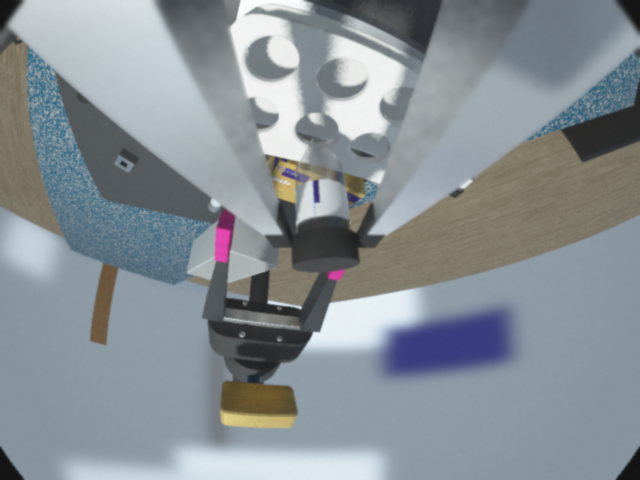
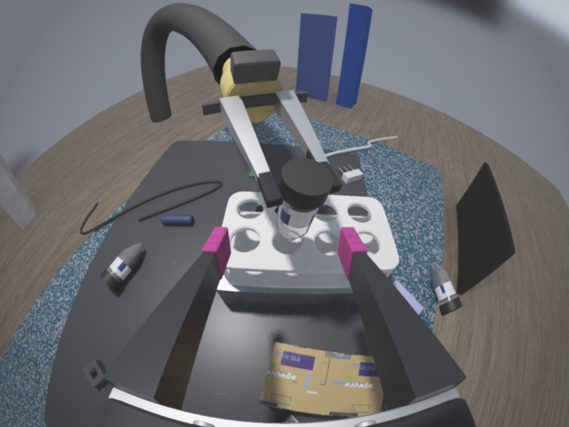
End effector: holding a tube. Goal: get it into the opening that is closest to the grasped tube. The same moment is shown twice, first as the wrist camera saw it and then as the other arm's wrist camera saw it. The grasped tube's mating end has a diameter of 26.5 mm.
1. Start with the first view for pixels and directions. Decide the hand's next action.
Swing the tube's tail end 4° to the left and 7° toward the viewer, pivoting on its tip. Shift the tube 1.7 mm toward the viewer. Then guide it straight in.

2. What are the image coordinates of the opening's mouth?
(316, 132)

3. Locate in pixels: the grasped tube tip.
(317, 139)

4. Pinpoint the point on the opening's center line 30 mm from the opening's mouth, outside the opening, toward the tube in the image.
(316, 167)

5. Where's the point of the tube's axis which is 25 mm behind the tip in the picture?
(319, 173)

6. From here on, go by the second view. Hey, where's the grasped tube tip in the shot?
(288, 238)

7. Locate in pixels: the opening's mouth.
(287, 240)

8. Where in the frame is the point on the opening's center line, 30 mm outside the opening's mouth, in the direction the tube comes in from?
(289, 219)

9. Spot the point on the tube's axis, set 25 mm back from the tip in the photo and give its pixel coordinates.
(293, 222)

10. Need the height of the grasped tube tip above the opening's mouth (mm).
5.6

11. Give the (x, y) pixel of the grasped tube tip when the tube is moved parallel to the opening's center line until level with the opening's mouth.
(288, 241)

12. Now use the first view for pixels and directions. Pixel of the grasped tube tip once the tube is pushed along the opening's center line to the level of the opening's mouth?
(317, 134)
